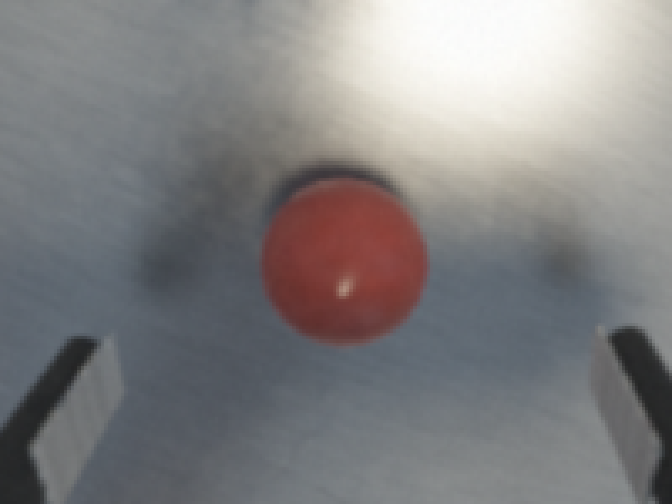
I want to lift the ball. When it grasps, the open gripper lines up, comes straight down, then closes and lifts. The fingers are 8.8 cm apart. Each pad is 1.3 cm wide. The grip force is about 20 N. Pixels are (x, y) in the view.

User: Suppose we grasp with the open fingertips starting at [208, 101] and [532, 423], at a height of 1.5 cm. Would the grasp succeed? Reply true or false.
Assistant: true
